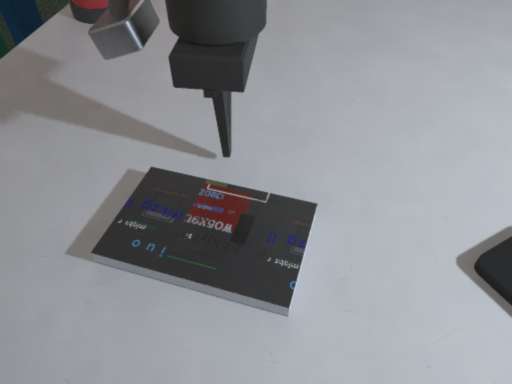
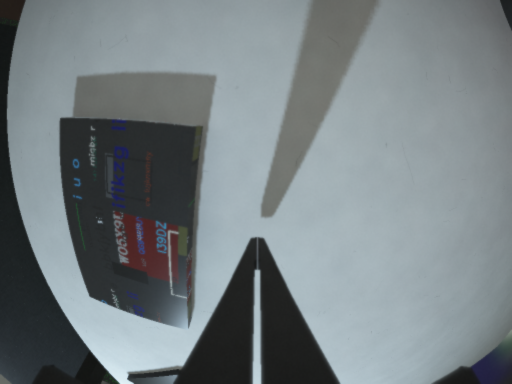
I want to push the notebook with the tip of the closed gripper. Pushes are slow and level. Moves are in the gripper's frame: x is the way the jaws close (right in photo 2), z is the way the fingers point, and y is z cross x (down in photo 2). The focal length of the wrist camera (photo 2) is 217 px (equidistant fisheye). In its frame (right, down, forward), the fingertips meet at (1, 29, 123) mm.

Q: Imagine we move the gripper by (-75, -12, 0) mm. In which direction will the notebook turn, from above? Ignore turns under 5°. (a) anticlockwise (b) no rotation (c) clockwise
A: a

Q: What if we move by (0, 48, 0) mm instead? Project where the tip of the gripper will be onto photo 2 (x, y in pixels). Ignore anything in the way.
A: (257, 299)

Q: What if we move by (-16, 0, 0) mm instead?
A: (230, 241)
